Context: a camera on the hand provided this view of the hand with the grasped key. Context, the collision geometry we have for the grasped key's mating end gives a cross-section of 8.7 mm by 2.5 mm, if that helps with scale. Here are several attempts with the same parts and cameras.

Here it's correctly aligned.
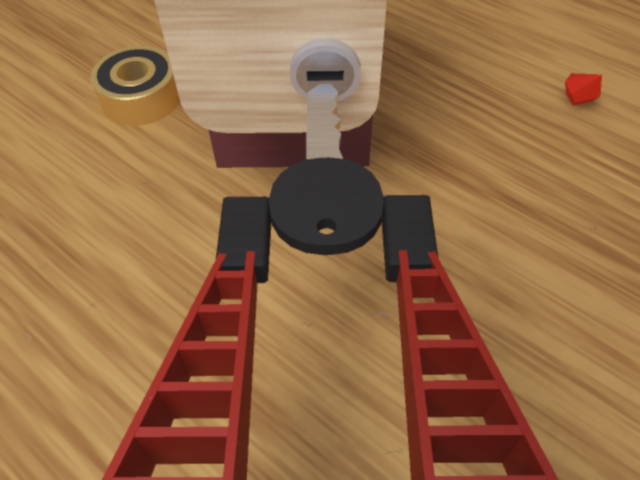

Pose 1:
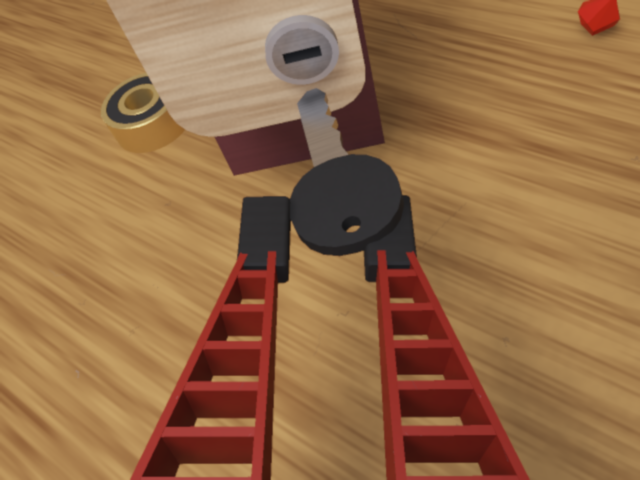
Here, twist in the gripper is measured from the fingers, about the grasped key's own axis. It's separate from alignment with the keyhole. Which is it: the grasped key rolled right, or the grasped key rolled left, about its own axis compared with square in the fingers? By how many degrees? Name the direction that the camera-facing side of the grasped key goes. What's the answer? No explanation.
Left, 15°
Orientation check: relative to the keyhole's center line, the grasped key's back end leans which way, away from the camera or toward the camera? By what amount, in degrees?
Toward, 1°
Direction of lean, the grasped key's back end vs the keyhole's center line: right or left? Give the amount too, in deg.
Right, 7°
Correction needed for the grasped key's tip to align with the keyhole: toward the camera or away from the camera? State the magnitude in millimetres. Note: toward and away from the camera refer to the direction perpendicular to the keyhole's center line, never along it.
Toward, 8 mm
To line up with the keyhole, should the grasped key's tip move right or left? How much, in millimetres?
Left, 2 mm
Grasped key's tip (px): [312, 93]
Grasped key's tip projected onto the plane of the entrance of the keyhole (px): [311, 80]
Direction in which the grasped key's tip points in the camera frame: [-0.19, -0.77, 0.61]

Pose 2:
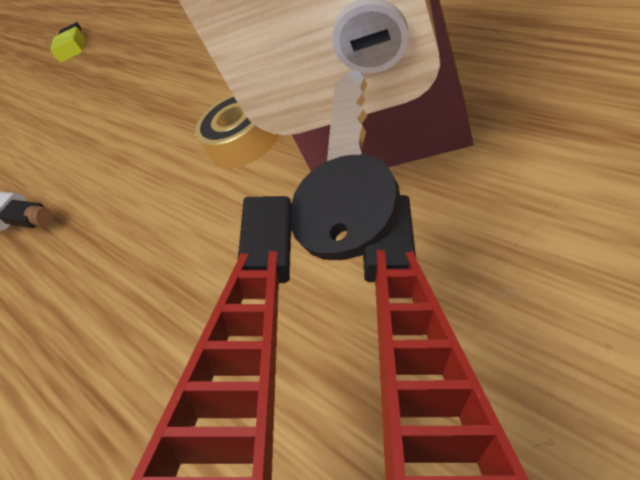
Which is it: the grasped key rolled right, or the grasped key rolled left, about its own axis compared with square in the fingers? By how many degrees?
Left, 23°
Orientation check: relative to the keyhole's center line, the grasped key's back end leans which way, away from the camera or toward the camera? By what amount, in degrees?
Away, 13°
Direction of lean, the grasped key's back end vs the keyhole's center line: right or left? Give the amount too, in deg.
Left, 4°
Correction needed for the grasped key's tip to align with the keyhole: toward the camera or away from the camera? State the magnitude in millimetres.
Toward, 6 mm
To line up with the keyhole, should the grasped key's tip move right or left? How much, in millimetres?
Right, 4 mm
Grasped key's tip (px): [354, 74]
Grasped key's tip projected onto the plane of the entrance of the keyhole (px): [354, 65]
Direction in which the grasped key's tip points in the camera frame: [0.09, -0.88, 0.48]

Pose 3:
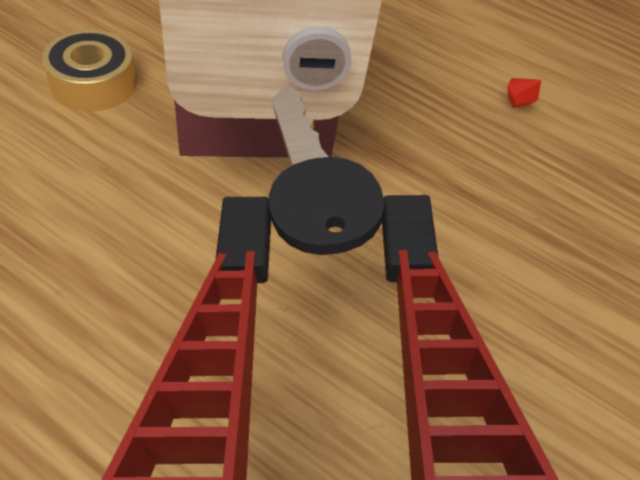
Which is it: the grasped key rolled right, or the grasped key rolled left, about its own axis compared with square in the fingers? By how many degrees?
0°
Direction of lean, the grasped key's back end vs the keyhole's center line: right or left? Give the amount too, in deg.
Right, 9°
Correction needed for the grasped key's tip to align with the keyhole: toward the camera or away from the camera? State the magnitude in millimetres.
Away, 2 mm
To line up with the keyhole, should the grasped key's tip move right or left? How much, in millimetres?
Right, 9 mm
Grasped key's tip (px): [286, 92]
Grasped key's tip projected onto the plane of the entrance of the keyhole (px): [283, 61]
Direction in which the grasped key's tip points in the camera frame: [-0.26, -0.77, 0.58]

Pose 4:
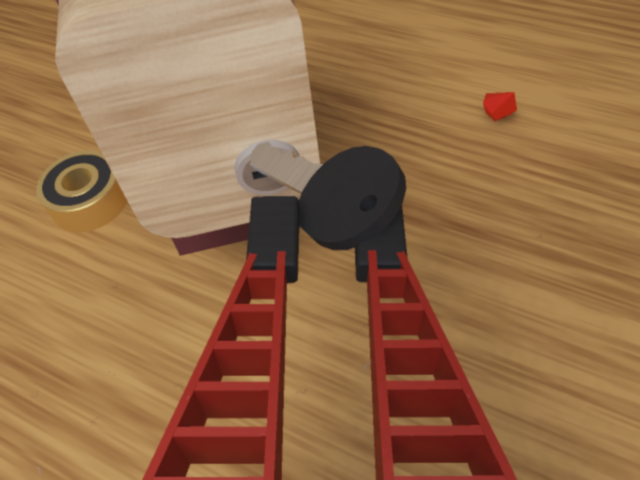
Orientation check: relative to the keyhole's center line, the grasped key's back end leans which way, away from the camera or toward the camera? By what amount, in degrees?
Toward, 20°
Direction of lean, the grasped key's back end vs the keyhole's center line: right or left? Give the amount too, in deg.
Right, 27°
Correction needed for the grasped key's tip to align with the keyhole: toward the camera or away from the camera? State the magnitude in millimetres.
Away, 10 mm
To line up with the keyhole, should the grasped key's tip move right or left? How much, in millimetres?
Right, 2 mm
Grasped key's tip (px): [257, 150]
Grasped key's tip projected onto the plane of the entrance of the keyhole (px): [257, 148]
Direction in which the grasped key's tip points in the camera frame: [-0.60, -0.37, 0.71]

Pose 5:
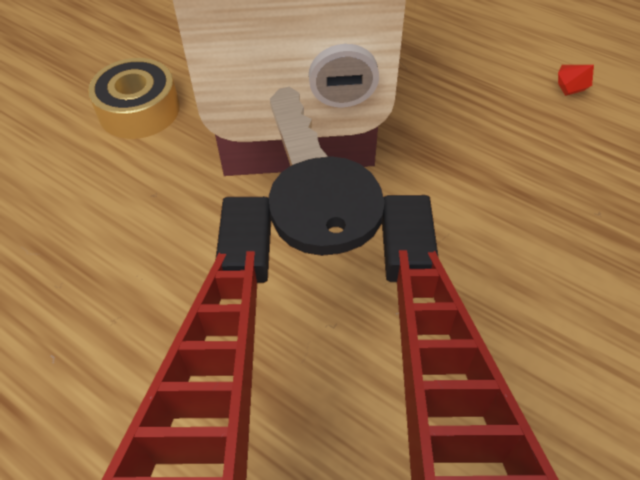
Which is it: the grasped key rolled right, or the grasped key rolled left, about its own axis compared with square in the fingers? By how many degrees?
0°
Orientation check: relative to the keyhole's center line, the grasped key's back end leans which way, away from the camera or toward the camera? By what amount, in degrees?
Away, 1°
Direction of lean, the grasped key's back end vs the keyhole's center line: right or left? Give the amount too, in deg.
Right, 11°
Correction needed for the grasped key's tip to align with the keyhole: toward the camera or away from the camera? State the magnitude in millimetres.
Away, 3 mm
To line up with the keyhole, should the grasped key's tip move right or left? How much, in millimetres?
Right, 15 mm
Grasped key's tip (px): [284, 91]
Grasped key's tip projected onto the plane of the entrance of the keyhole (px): [283, 76]
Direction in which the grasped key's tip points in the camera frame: [-0.27, -0.78, 0.57]

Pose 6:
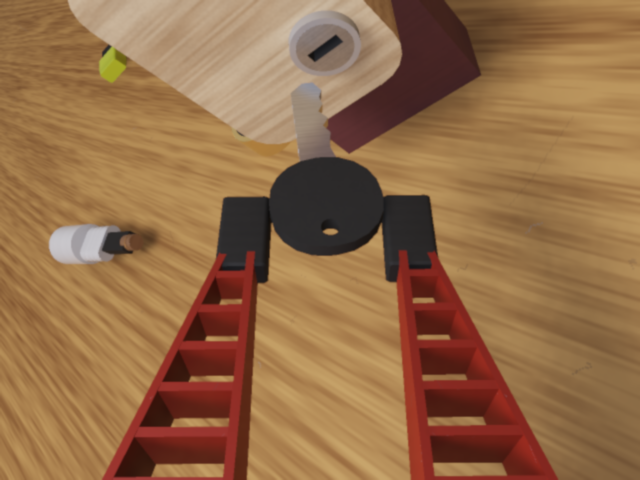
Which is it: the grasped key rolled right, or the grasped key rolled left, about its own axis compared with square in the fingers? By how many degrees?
0°
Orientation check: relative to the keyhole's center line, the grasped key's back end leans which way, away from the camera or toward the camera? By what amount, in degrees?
Toward, 2°
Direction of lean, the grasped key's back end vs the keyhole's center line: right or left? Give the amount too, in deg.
Right, 3°
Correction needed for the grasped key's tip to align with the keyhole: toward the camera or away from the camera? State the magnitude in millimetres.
Toward, 4 mm
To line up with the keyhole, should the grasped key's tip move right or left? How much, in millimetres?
Right, 5 mm
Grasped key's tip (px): [307, 86]
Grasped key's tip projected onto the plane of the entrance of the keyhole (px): [305, 62]
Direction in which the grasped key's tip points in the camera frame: [-0.12, -0.81, 0.57]
